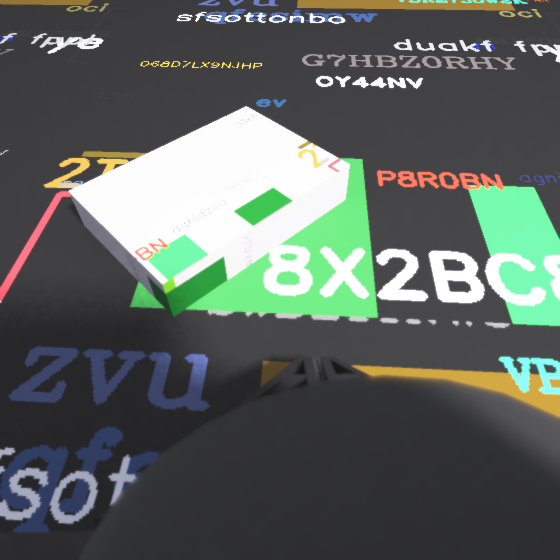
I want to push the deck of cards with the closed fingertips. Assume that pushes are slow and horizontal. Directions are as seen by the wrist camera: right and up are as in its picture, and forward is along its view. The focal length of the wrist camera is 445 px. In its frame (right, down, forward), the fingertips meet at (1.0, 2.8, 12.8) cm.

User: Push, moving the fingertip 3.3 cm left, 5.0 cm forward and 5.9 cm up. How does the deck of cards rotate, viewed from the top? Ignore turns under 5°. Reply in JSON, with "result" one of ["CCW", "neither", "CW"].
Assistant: {"result": "neither"}

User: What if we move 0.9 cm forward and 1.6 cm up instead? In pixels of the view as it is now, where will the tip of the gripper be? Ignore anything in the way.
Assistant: (313, 317)

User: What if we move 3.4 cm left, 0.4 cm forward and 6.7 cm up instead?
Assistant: (199, 147)

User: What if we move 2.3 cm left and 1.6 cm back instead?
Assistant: (227, 390)

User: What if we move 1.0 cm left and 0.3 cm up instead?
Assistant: (280, 365)

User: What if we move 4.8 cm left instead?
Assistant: (149, 377)
